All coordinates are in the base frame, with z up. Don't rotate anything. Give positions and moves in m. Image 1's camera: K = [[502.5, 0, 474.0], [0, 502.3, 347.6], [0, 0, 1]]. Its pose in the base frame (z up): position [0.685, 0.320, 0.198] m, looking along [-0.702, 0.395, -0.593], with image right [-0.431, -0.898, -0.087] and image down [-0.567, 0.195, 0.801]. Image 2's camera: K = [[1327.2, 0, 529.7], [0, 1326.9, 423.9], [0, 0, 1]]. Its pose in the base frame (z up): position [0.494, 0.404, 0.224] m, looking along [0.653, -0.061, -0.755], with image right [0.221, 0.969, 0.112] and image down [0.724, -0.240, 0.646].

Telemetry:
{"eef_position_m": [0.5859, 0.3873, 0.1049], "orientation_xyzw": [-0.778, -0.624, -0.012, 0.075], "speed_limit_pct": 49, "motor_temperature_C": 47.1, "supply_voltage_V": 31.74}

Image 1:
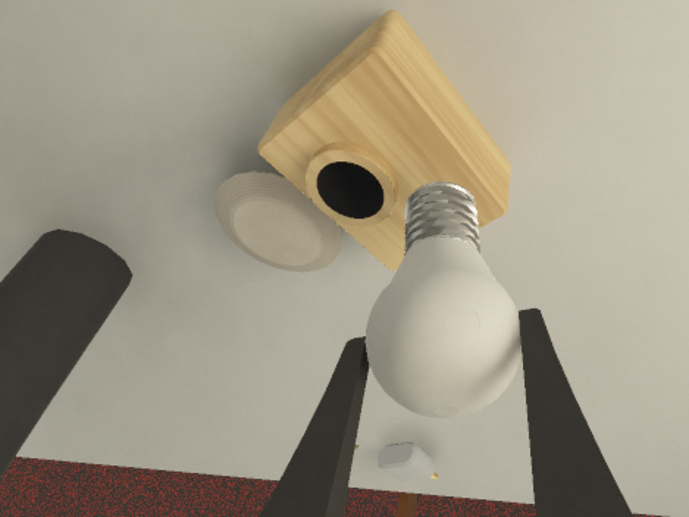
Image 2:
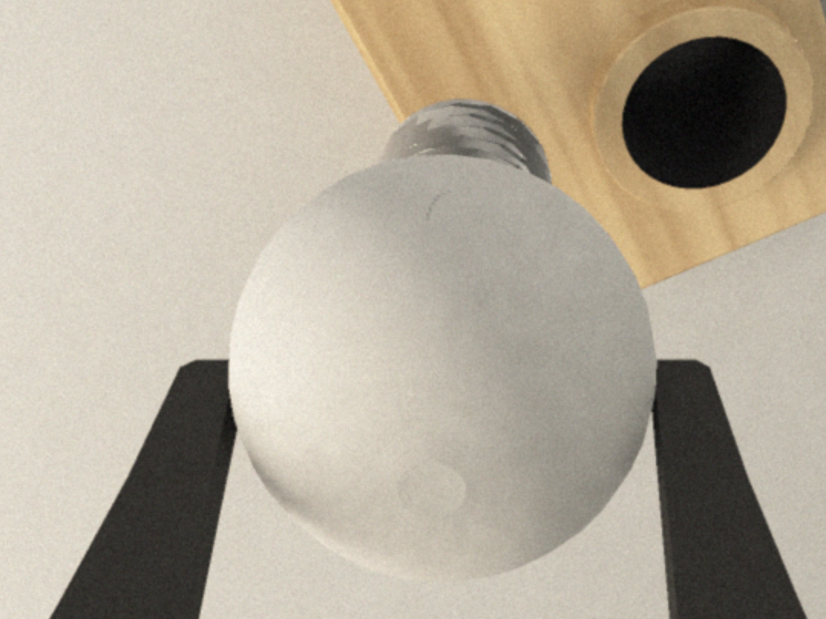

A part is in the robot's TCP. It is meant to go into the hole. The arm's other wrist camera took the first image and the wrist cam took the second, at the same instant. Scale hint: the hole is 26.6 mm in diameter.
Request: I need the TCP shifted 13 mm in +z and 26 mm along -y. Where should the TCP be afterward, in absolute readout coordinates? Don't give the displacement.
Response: [0.5859, 0.3613, 0.1179]
